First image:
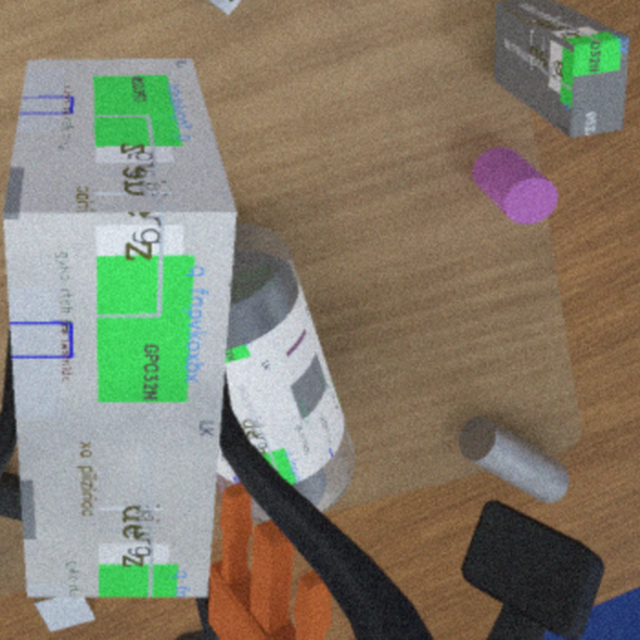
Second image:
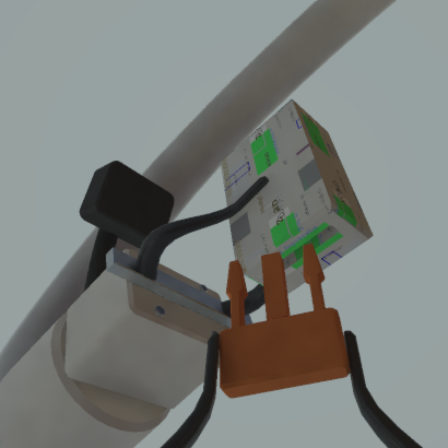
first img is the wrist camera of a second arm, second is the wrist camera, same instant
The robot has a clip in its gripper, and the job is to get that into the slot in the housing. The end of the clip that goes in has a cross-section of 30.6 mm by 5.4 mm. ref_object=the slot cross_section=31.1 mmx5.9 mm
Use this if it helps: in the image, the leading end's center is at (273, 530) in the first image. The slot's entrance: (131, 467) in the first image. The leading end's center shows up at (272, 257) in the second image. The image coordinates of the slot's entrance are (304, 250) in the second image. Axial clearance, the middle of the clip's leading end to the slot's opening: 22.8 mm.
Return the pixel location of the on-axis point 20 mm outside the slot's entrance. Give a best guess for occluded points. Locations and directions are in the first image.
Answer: (129, 539)
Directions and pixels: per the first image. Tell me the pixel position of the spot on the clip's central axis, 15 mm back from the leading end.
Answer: (270, 585)
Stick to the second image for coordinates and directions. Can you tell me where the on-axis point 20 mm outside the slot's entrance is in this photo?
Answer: (316, 290)
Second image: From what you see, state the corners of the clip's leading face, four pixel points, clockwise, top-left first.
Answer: (228, 261), (312, 243), (315, 253), (234, 271)
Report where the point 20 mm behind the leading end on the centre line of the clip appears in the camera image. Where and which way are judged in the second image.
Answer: (277, 311)
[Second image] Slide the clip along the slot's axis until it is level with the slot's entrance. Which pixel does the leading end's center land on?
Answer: (261, 209)
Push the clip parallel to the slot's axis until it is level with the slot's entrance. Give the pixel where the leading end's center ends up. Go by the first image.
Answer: (283, 449)
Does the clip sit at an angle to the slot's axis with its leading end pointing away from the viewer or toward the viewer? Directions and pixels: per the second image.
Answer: toward
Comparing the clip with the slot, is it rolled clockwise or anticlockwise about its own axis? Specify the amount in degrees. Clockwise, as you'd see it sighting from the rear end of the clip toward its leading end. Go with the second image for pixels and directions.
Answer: 27° clockwise
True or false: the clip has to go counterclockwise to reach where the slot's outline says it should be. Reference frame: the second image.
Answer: True.
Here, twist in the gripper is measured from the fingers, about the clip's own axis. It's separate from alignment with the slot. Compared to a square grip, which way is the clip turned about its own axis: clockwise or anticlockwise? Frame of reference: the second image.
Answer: anticlockwise
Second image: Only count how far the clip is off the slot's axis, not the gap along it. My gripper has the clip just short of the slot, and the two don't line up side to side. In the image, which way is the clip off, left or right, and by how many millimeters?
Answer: Left, 12 mm
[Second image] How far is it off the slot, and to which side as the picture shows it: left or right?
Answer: 12 mm to the left
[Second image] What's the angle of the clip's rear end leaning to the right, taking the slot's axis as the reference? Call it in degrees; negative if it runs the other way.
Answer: -5
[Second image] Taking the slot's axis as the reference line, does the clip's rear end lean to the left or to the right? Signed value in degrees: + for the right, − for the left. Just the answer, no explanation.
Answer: -5
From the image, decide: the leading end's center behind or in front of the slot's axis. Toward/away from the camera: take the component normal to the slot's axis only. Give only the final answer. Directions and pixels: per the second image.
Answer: in front
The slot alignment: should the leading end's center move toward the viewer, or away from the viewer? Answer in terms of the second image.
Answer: away
